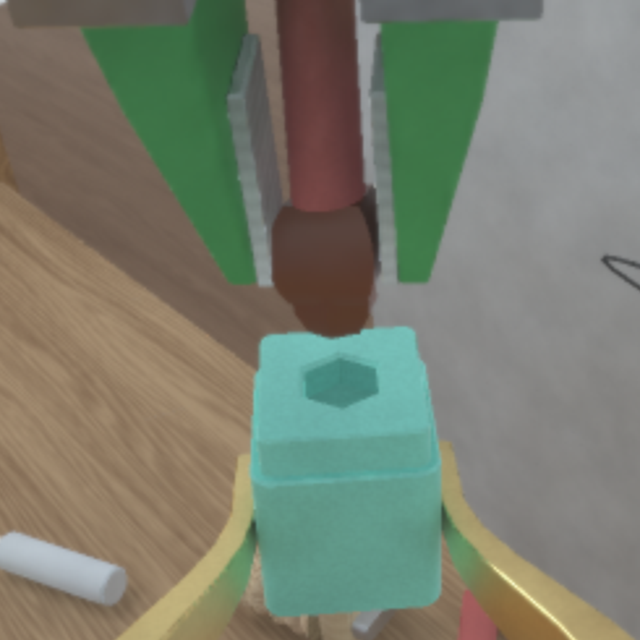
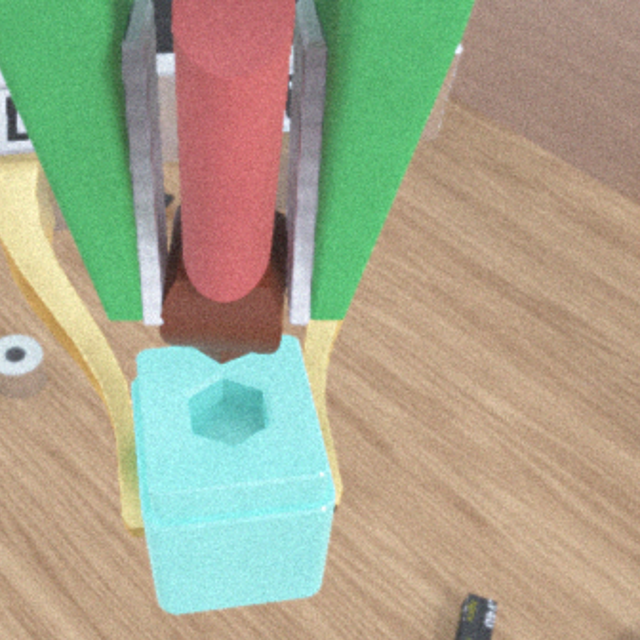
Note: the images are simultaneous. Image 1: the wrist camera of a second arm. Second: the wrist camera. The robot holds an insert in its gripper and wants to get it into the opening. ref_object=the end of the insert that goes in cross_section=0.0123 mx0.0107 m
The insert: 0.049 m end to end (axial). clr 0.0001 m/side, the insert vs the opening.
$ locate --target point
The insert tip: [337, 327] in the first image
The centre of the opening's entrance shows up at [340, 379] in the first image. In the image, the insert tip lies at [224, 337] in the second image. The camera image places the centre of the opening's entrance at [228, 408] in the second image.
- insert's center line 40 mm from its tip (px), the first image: [318, 40]
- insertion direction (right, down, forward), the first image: [0.02, 0.85, 0.52]
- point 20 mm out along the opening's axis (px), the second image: [225, 306]
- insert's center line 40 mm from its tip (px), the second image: [231, 98]
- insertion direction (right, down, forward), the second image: [0.00, 0.58, 0.82]
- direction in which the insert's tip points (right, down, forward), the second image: [-0.04, 0.41, 0.91]
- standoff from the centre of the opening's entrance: 11.4 mm
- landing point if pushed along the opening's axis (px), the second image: [225, 392]
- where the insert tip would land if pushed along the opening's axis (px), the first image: [341, 391]

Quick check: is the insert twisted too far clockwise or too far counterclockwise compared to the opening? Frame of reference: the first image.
clockwise

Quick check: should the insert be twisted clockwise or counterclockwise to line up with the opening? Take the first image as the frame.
counterclockwise

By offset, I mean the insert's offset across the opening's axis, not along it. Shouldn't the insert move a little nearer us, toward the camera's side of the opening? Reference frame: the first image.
No

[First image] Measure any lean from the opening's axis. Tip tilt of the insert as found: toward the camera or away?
As found, the tip is tilted 12° toward the camera.

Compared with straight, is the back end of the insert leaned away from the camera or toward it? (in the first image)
Away from the camera
